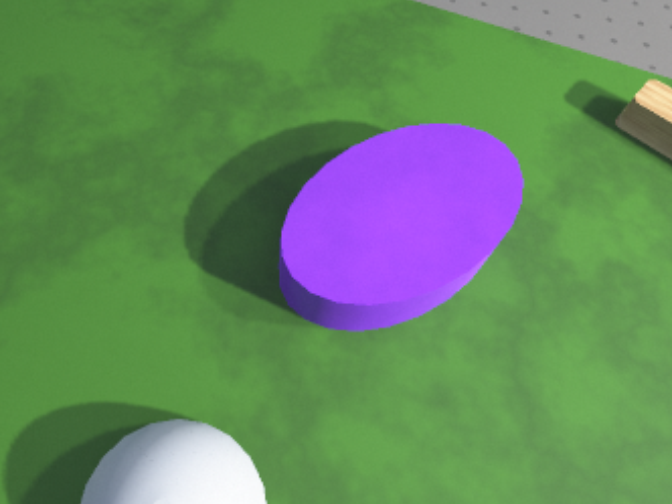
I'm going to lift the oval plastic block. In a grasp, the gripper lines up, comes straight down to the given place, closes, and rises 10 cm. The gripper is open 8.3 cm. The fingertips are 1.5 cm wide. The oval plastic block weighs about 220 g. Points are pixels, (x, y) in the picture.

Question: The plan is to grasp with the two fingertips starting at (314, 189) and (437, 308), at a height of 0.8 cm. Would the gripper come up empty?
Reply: No
